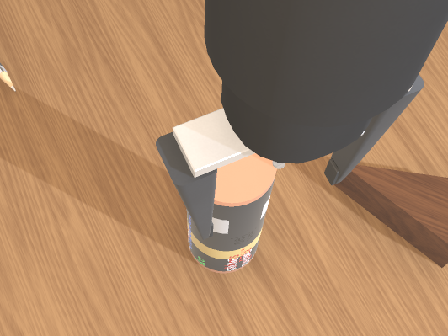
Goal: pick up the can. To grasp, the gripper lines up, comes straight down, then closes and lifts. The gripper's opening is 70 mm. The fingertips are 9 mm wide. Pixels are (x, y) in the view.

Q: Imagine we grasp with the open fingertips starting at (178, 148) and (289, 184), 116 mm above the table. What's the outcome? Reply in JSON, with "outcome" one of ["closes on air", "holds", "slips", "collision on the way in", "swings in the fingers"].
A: {"outcome": "holds"}
